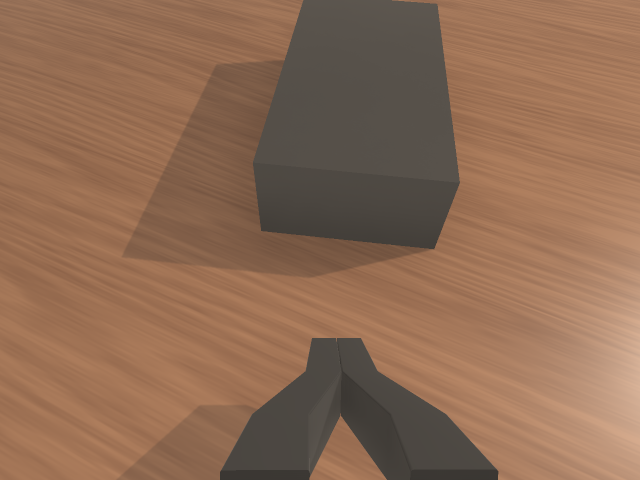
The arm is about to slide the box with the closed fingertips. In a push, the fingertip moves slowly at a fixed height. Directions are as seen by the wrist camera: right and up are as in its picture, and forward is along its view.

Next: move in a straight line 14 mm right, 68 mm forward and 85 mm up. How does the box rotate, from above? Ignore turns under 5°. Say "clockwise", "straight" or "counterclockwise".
straight

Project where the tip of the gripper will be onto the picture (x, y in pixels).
[359, 150]

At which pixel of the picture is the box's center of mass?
[360, 103]

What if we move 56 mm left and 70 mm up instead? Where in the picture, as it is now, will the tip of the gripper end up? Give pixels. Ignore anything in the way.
[171, 153]

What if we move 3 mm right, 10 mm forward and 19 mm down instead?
[343, 400]
